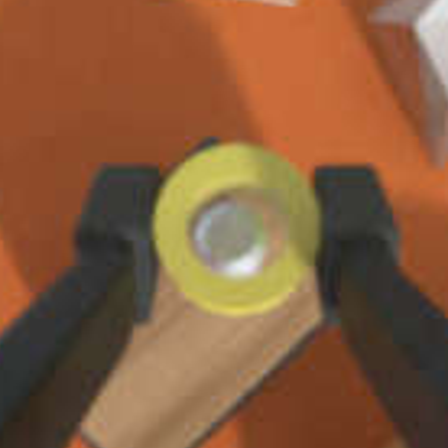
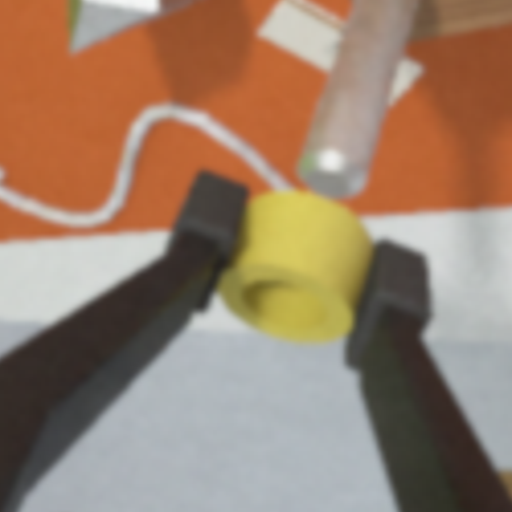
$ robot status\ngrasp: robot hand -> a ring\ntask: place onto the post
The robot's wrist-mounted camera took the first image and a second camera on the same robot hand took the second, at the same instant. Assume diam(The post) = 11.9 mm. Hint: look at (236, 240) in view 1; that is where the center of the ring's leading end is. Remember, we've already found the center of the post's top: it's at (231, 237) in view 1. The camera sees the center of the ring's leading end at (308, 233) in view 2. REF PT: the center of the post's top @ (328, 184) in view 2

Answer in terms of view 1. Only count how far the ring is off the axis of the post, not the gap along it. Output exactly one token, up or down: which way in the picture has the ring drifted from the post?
down
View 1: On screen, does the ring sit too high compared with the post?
No
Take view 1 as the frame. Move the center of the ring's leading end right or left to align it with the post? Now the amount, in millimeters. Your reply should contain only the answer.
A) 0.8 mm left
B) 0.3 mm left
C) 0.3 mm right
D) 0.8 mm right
A
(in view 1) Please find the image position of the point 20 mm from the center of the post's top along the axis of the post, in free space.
(230, 222)
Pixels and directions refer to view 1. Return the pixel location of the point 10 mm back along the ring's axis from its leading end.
(237, 230)
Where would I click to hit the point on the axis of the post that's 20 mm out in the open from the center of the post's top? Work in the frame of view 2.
(298, 277)
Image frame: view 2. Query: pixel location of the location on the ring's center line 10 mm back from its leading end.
(291, 282)
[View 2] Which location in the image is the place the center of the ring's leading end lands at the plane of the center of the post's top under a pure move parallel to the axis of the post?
(326, 176)
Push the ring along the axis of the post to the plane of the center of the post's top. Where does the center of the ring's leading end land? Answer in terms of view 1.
(236, 247)
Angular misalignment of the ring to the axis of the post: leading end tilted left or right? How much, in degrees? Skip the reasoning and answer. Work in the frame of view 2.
1.0° right
